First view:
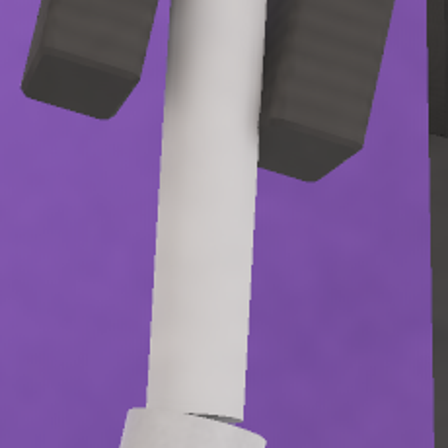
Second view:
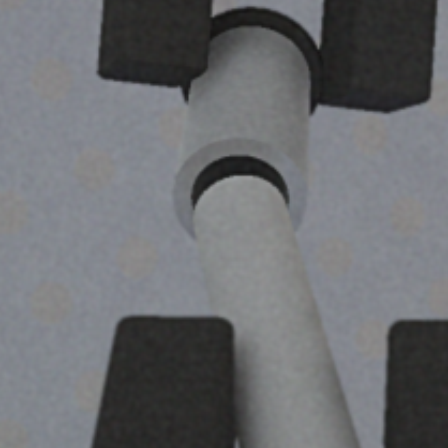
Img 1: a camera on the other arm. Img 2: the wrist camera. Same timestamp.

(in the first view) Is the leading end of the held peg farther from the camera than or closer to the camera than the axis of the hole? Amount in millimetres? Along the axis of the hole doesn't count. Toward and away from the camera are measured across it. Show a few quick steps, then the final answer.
The first view: tip at [194, 418], hole at [197, 426]
The second view: tip at [240, 217], hole at [240, 198]
Let g be the gap along the axis, d the offset away from the first view's camera, and s the offset to the right in the first view
s ≈ -0.4 mm
In the first view it looks 0.7 mm out along the axis: 0.99 g - 0.14 d = 0.7
In the second view it looks 1.8 mm out along the axis: 0.49 g + 0.86 d - 0.13 s = 1.8
Solving: g = 0.9 mm, d = 1.5 mm
Answer: Farther, 1.5 mm
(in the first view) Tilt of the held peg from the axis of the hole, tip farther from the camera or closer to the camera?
Farther
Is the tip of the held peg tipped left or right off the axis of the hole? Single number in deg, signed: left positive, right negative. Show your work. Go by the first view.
Tip at [194, 418]
30 mm back along its center line: [212, 103]
If it were straight, that would be at [263, 115]
The difference has a component of 51.8 px left
At about 10.49 px/mm, that's 51.8 / 10.49 = 4.9 mm
Its back end leans asin(4.9 / 30) = 9° that way, so its tip points right
Answer: -9
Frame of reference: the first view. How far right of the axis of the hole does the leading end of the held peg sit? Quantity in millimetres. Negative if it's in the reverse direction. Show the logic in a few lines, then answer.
Tip at [194, 418], hole at [197, 426]
Gap along the axis ≈ 0.9 mm
Pushed straight in, it lands at [192, 427]
Its miss has a component of 4.3 px left
Scale that way ≈ 10.72 px/mm
Offset = 4.3 / 10.72 = 0.4 mm
Answer: -0.4
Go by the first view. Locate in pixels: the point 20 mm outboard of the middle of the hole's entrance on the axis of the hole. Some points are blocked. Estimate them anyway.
[243, 221]
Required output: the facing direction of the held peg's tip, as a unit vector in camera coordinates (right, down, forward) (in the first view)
[-0.06, 1.00, -0.05]
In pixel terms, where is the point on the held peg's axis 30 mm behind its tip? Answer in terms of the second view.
[286, 398]
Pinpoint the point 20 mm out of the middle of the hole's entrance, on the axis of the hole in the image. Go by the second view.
[229, 311]
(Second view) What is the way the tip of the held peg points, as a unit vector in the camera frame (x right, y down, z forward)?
[-0.18, -0.47, 0.87]
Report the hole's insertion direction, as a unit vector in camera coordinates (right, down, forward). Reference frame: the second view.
[-0.01, -0.47, 0.88]
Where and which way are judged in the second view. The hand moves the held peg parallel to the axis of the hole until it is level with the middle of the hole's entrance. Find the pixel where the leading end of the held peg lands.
[240, 212]
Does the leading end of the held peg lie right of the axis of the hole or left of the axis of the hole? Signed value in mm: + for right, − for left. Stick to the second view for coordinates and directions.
+0.2
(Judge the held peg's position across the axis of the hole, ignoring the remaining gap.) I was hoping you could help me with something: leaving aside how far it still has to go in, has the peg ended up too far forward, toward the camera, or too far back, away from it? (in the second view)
back
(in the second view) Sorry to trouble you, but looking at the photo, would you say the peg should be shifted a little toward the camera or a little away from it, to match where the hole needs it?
toward
